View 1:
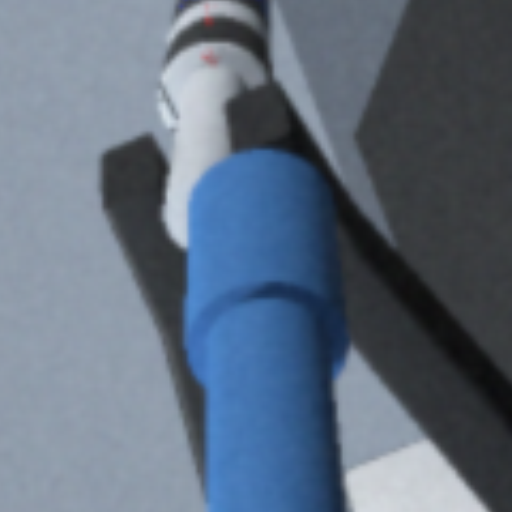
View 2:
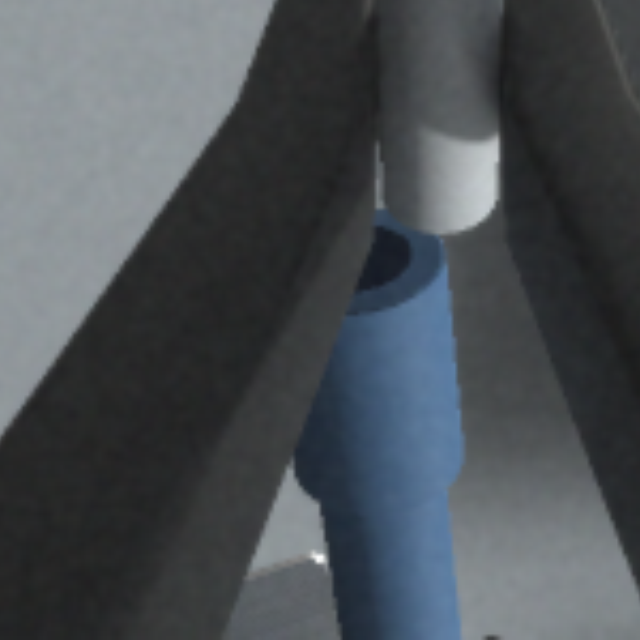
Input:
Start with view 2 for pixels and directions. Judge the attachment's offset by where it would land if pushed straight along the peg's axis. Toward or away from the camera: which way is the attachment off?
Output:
Away from the camera

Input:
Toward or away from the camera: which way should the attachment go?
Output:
Toward the camera

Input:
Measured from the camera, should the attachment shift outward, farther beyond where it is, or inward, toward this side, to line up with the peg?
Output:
Inward

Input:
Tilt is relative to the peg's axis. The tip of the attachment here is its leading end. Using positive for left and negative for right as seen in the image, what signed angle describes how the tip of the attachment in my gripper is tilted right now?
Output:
4°

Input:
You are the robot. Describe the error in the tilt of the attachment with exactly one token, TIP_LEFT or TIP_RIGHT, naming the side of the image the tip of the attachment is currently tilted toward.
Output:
TIP_LEFT

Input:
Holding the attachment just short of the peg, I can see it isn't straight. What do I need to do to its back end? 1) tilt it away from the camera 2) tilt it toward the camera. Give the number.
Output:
1

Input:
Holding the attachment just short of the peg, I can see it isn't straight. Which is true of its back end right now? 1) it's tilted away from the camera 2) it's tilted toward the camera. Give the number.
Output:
2

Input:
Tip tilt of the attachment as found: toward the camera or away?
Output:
As found, the tip is tilted 14° away from the camera.

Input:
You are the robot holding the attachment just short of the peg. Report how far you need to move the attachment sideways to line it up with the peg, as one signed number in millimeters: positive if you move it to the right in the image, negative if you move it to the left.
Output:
+7.5 mm

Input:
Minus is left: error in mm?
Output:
-7.5 mm
